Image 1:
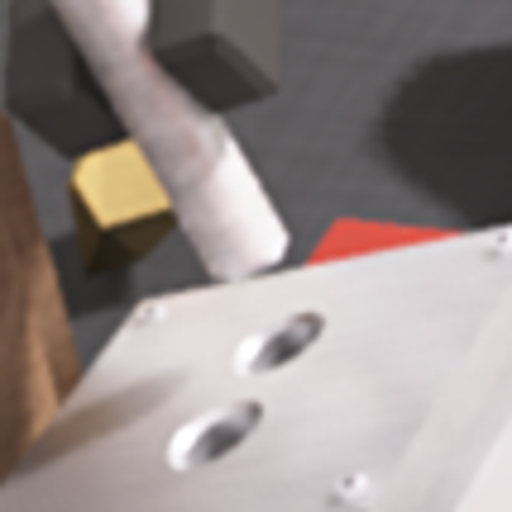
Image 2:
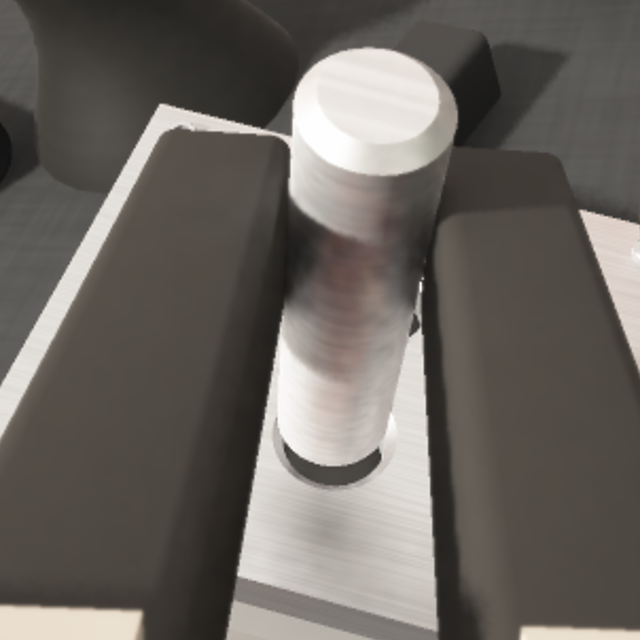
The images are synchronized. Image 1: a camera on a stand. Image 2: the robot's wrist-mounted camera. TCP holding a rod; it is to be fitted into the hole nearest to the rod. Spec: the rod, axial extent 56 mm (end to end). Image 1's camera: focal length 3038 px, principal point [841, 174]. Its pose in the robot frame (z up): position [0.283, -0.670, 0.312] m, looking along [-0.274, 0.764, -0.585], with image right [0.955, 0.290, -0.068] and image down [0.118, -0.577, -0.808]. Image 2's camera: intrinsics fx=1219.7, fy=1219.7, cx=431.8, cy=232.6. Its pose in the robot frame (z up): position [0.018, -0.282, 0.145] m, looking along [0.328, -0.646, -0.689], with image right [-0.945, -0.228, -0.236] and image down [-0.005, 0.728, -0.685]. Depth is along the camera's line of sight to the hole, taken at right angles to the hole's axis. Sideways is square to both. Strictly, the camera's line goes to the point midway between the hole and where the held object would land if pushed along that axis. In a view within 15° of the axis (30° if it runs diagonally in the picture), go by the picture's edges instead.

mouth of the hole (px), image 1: [279, 343]
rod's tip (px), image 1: [254, 264]
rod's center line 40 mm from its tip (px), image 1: [124, 40]
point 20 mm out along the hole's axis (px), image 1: [214, 240]
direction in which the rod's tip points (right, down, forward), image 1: [0.40, 0.84, 0.36]
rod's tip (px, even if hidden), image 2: [332, 420]
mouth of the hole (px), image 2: [335, 434]
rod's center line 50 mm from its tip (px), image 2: [370, 147]
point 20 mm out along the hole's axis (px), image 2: [344, 341]
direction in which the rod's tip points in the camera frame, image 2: [-0.13, 0.56, 0.82]
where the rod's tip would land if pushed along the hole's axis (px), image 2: [327, 470]
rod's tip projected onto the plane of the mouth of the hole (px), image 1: [291, 323]
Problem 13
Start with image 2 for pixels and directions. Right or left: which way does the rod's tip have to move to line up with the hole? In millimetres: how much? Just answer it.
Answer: right, 0.5 mm
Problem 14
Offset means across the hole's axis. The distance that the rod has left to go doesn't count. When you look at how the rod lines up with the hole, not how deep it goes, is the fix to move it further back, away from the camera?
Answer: Yes
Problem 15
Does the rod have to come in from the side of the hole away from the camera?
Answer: No
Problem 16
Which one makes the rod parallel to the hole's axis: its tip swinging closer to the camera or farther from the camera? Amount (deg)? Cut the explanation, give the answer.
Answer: closer, 6 deg
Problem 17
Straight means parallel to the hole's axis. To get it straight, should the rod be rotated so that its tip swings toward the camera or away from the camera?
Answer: Toward the camera
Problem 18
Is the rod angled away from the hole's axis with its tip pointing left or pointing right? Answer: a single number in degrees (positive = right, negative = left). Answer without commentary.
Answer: -1
